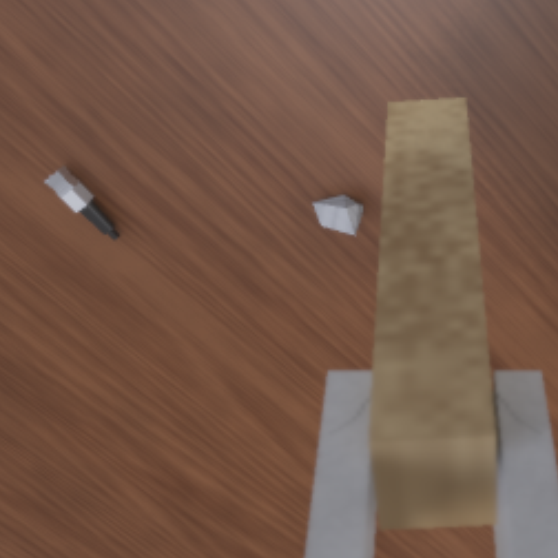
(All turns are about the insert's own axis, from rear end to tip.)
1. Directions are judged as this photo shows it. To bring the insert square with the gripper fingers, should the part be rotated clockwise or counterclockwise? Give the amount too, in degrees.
Clockwise, 4°
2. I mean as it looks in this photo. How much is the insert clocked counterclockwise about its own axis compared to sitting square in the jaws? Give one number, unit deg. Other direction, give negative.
+4
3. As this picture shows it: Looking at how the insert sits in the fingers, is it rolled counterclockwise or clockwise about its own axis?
Counterclockwise
